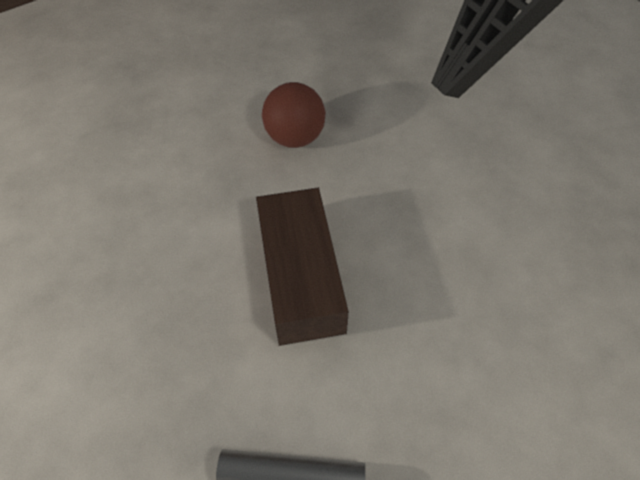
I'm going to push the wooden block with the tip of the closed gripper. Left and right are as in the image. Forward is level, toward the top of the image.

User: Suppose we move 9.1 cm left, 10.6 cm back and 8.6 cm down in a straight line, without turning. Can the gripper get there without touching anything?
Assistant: Yes.
